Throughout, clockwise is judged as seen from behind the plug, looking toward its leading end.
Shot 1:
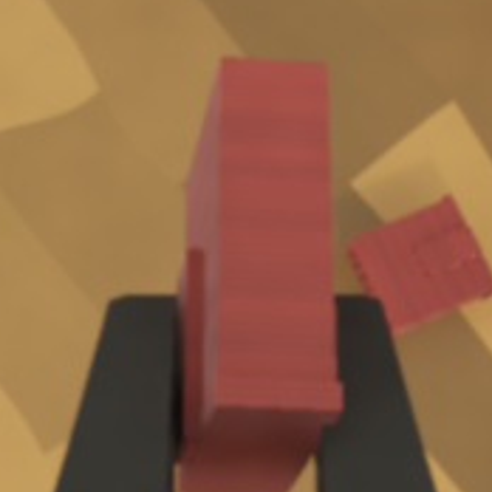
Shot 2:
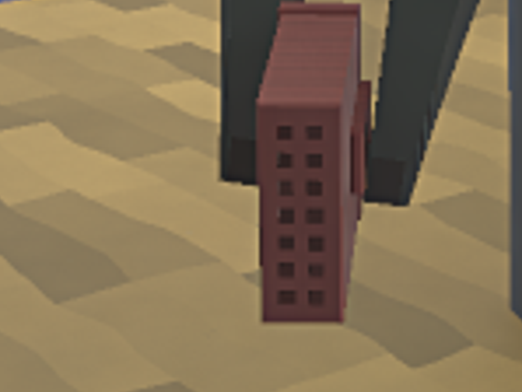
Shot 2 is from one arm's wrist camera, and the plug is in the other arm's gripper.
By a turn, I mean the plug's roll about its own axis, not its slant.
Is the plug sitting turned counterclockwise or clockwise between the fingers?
clockwise

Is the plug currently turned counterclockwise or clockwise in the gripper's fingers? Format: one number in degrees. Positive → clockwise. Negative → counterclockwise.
8.2

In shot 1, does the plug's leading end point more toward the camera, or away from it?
away
